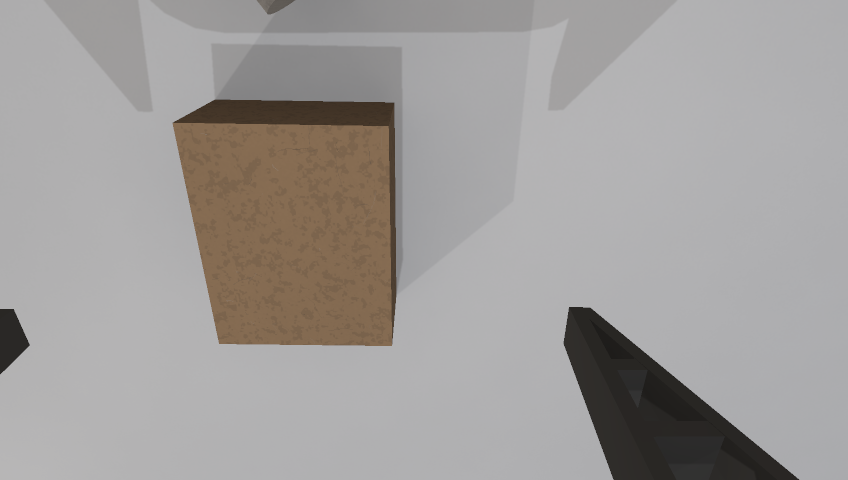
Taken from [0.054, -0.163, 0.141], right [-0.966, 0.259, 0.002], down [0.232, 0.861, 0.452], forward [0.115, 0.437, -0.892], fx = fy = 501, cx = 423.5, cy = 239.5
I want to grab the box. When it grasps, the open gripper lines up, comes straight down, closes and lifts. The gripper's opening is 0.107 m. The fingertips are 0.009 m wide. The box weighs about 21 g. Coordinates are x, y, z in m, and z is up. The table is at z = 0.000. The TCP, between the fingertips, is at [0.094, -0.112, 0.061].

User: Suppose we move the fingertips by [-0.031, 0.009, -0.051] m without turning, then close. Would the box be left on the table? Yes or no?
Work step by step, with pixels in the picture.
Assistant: Open fingertips: [262, 220] and [632, 219]
Their height above the table: 0.010 m
Way in: a finger hits the box at [241, 232].
Answer: Yes
